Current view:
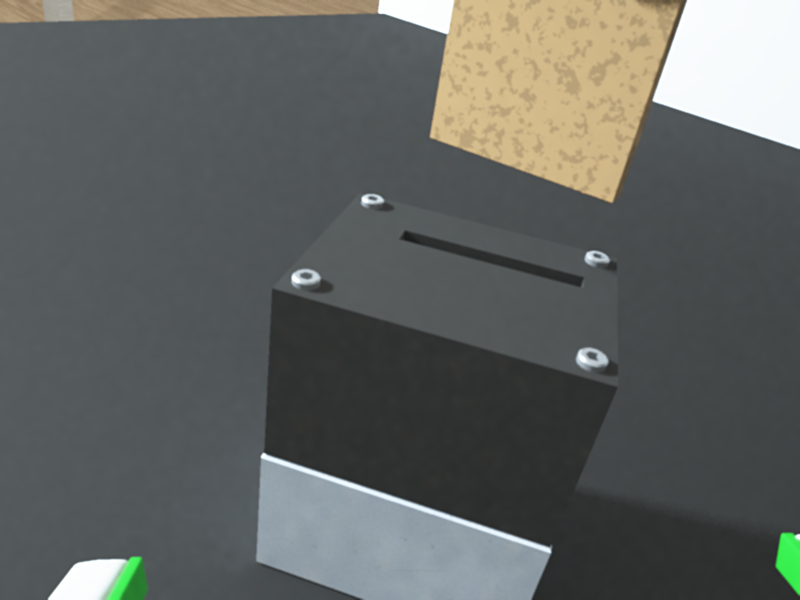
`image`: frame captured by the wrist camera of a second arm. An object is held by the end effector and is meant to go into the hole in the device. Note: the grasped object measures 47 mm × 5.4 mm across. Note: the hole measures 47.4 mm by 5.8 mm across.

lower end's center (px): [519, 166]
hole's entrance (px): [491, 258]
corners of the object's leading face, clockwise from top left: [429, 138], [441, 133], [619, 197], [611, 203]
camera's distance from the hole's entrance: 16.8 cm
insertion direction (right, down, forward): [-0.15, 0.83, 0.53]
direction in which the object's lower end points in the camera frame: [-0.14, 0.83, 0.53]
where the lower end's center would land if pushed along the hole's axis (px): [496, 258]
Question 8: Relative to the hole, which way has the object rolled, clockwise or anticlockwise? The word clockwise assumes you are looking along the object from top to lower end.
clockwise
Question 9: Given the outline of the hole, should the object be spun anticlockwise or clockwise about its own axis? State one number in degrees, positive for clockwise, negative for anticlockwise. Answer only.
-18
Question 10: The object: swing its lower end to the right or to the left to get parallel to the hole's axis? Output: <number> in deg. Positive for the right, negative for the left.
0
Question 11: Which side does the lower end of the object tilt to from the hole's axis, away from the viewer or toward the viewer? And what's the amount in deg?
0°
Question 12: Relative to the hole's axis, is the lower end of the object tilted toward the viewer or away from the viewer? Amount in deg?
0°
